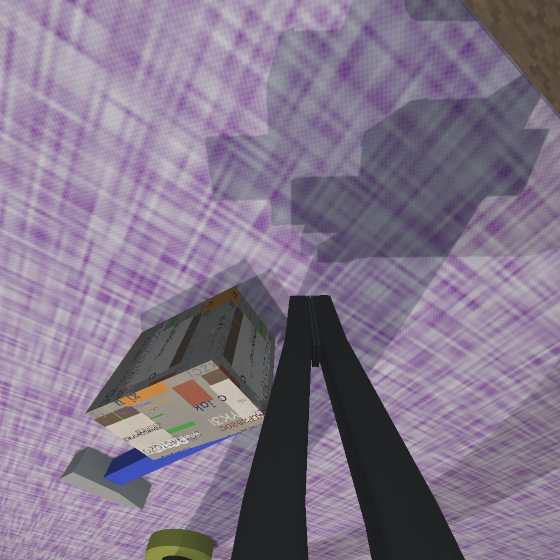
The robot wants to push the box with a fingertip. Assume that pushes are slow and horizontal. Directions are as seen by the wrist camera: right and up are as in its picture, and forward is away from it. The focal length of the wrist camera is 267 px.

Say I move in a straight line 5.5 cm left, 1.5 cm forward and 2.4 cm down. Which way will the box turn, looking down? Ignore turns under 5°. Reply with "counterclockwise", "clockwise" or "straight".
counterclockwise
